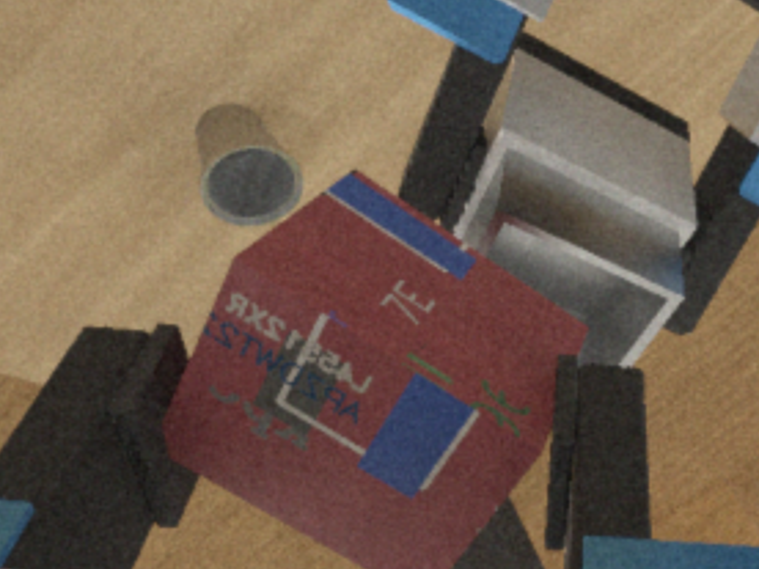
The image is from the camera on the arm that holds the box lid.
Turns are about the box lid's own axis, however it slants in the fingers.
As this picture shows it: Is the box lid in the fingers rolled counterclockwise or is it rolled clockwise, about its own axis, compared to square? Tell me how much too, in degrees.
28 degrees clockwise
